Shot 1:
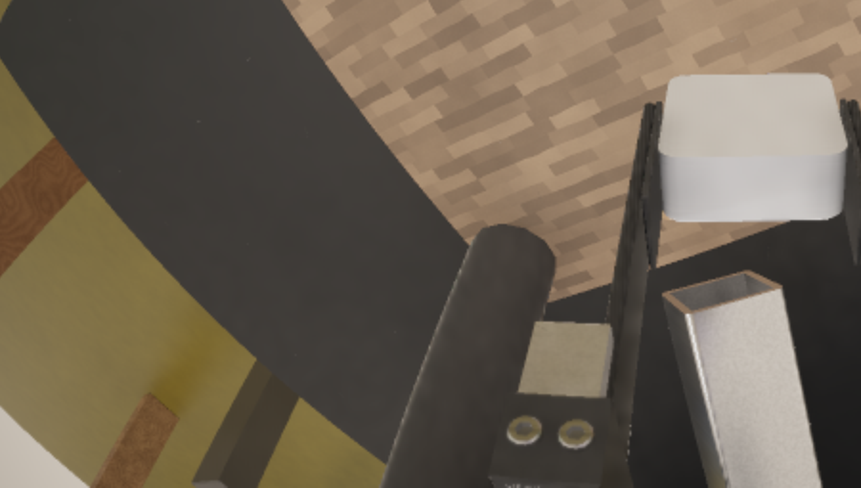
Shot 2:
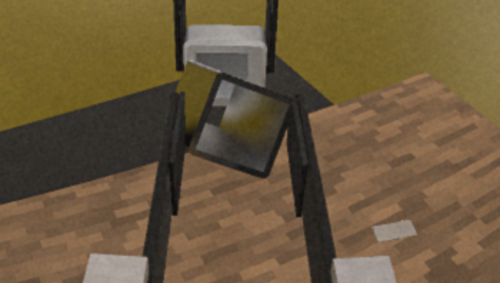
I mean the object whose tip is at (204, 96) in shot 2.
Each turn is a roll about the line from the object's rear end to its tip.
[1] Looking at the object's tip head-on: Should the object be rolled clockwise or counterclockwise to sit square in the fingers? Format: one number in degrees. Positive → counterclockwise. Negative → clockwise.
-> -20
